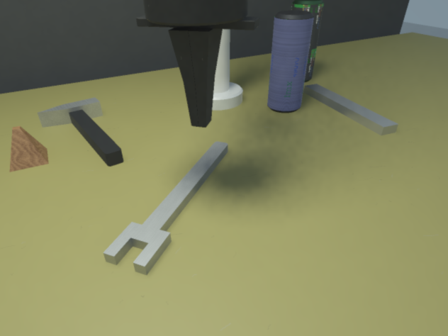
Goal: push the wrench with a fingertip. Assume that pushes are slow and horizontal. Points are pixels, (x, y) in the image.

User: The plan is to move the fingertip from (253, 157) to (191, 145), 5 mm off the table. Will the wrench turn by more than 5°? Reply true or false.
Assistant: true
